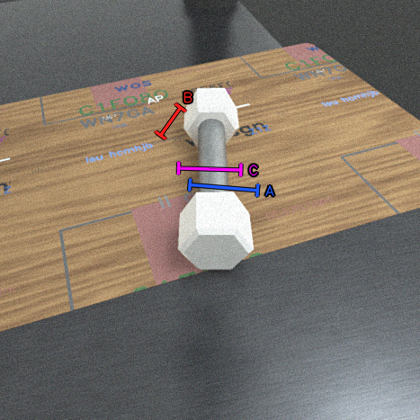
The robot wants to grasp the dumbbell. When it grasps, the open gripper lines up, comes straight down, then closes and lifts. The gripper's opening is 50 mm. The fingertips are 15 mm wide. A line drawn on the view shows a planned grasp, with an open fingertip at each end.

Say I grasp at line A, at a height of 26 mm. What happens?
It slips out of the fingers as they lift.
